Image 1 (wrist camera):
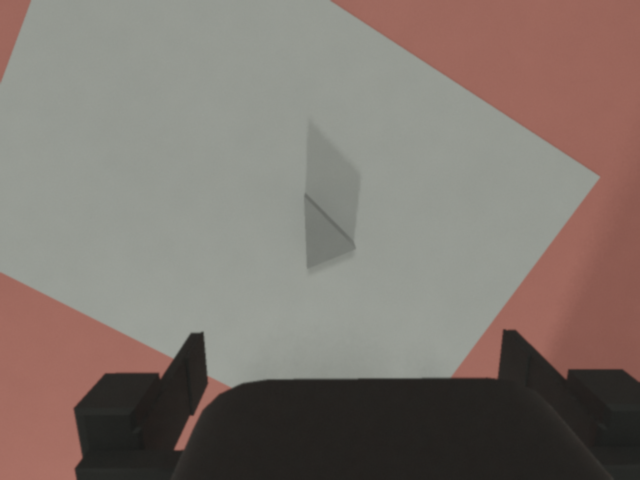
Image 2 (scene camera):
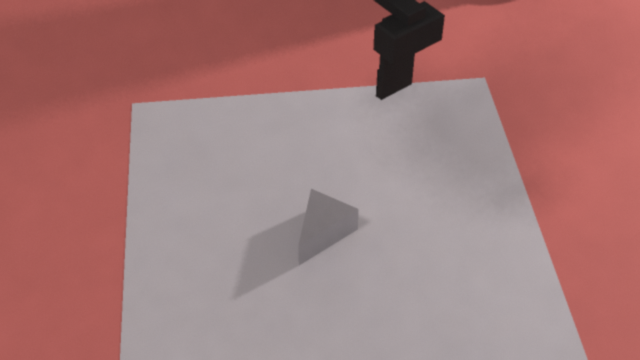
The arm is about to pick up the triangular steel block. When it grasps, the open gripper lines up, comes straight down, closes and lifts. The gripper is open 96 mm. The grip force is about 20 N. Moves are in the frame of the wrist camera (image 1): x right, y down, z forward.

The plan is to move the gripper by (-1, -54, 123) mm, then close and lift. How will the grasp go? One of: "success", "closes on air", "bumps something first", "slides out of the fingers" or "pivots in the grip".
success
